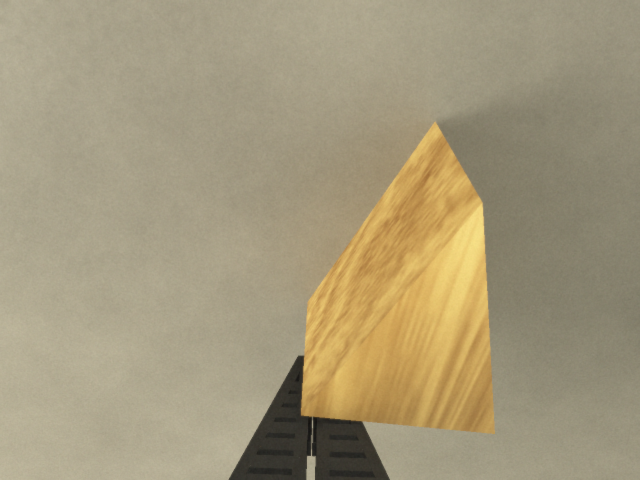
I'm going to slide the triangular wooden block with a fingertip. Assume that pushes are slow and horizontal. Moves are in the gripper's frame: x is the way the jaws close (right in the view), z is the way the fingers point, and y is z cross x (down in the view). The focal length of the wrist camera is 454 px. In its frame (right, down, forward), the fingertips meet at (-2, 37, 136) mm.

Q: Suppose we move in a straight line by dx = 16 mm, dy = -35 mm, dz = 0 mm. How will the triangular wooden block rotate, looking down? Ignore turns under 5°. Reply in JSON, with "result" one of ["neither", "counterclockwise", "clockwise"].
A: {"result": "clockwise"}

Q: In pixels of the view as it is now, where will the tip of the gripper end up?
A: (377, 272)

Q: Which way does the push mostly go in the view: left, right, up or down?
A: up

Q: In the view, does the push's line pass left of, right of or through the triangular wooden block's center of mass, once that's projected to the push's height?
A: Left of it

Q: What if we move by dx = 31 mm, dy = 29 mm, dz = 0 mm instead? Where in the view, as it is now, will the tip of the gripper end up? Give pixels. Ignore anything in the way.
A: (406, 425)

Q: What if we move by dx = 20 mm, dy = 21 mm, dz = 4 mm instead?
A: (373, 397)

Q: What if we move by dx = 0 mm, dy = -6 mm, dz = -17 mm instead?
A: (312, 399)

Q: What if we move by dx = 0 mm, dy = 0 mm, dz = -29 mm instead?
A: (311, 454)

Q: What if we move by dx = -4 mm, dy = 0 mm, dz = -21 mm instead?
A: (296, 425)

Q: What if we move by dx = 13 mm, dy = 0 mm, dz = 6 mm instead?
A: (355, 348)

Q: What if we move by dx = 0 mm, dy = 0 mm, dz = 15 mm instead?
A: (315, 328)
